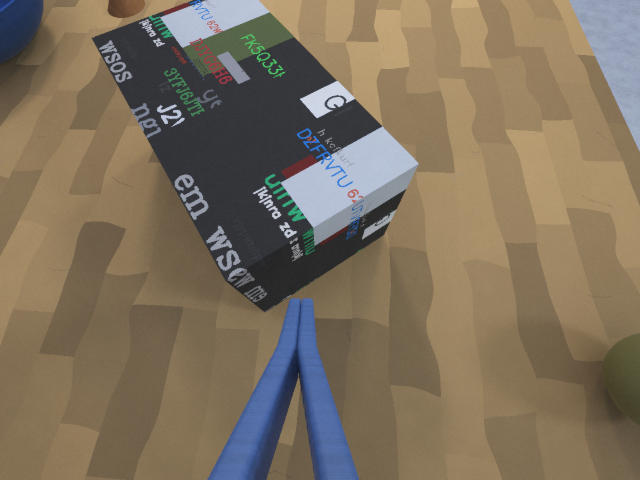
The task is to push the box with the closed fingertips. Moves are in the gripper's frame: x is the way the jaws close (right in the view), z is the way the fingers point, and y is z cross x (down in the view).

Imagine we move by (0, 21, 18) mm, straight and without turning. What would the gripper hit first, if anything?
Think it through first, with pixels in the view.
Path of the gripper's tip: (302, 315) to (305, 323)
Height above the table: 70 mm to 42 mm
Nothing is in the way.
Answer: Nothing

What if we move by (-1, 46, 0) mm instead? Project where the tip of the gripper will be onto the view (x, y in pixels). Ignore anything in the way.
(303, 384)

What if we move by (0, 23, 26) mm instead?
(306, 314)

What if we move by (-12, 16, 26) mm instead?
(283, 305)

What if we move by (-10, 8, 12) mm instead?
(283, 310)
